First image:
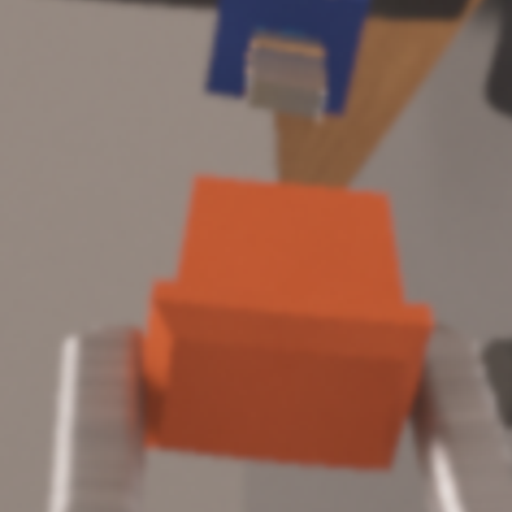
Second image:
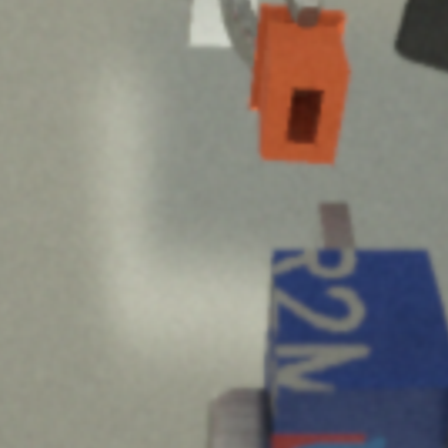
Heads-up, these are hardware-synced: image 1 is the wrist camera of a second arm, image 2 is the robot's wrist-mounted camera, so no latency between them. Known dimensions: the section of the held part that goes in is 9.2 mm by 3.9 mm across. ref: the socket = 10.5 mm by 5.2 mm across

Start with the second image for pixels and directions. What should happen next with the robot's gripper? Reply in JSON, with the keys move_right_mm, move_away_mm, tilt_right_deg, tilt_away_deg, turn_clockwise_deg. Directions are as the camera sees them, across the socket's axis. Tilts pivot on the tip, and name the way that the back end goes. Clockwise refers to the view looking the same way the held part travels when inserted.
{"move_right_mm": -1.4, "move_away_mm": -0.5, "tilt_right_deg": 0, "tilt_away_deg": 0, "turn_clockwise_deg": 4}

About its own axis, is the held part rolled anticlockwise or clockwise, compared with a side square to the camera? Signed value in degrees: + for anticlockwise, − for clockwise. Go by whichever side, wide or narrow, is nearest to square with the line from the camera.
-12

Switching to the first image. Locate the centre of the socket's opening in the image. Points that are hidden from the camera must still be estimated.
(282, 241)

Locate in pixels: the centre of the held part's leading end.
(285, 99)

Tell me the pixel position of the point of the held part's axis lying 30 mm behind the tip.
(285, 13)

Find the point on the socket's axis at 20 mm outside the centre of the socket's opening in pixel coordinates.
(284, 145)

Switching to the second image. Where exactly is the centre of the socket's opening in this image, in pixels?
(304, 116)

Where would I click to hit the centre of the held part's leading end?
(329, 227)

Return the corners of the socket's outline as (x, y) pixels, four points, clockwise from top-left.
(292, 87), (324, 90), (315, 144), (284, 142)

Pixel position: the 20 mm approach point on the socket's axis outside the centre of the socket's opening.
(313, 186)

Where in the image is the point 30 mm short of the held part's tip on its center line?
(352, 401)

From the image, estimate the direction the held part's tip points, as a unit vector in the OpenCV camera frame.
[0.05, -0.51, 0.86]

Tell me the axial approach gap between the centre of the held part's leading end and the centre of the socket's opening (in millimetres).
29.4 mm

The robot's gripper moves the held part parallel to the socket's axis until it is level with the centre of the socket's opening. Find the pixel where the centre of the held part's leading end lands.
(313, 117)

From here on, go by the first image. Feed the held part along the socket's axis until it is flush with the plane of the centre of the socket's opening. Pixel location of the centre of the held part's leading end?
(284, 228)

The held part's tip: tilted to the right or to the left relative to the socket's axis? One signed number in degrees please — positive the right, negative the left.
0
